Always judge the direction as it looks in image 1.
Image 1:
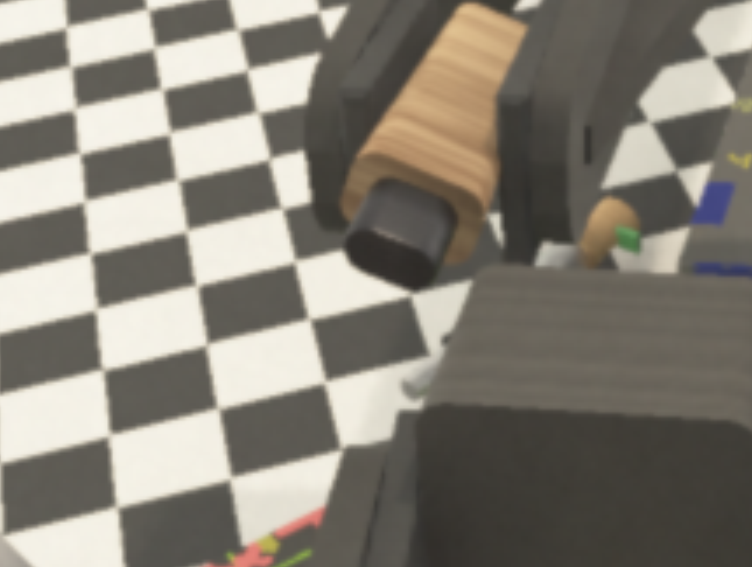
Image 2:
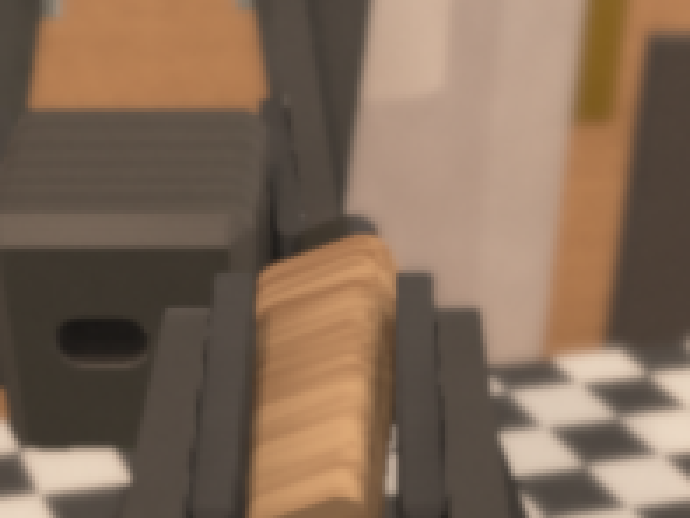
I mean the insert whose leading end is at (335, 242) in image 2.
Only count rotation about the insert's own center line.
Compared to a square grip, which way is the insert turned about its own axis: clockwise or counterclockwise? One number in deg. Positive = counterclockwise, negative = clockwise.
-22
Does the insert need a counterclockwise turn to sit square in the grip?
Yes
